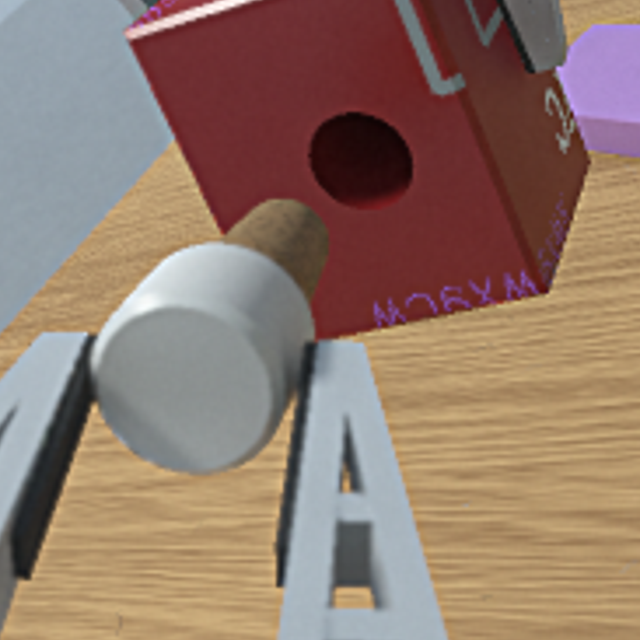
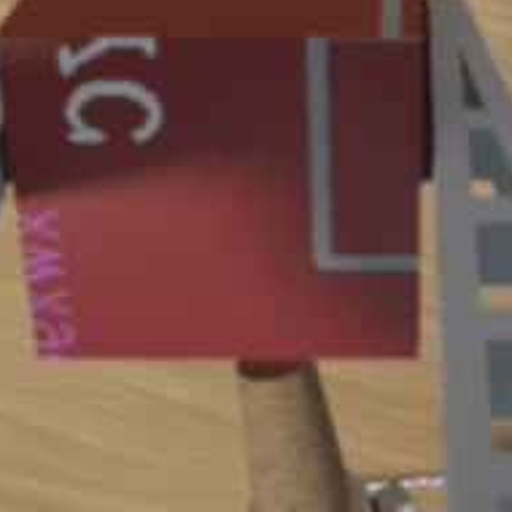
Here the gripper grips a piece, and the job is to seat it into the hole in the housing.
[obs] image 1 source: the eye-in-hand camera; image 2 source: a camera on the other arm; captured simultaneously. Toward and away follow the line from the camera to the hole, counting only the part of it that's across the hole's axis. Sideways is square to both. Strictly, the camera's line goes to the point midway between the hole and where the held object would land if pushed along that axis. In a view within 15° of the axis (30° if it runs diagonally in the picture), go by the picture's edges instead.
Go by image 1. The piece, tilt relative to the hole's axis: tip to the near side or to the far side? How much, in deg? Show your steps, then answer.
Tip at (285, 241)
30 mm back along its center line: (204, 359)
If it were straight, that would be at (176, 405)
The difference has a component of 49.5 px to the near side
At about 8.5 px/mm, that's 49.5 / 8.5 = 5.8 mm
Its tail end leans asin(5.8 / 30) = 11° that way, so its tip points to the far side
Final answer: 11° to the far side
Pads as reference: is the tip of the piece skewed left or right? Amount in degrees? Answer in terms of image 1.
9° right
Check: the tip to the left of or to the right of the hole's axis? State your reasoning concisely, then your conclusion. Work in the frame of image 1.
Tip at (285, 241), hole at (360, 161)
Gap along the axis ≈ 20.5 mm
Pushed straight in, it lands at (340, 158)
Its miss has a component of 18.6 px left
Scale that way ≈ 8.31 px/mm
Offset = 18.6 / 8.31 = 2.2 mm
Final answer: Left
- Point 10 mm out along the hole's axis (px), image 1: (336, 200)
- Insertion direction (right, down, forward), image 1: [0.25, -0.43, 0.87]
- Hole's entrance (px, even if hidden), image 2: (286, 215)
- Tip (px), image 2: (273, 355)
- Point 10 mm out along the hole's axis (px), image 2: (289, 282)
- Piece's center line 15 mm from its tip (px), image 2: (293, 455)
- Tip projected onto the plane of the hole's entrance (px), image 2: (267, 221)
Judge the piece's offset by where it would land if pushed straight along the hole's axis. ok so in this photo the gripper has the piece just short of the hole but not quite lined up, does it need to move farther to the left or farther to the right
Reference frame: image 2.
farther to the right
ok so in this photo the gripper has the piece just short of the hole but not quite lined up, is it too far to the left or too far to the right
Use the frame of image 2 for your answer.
too far to the left
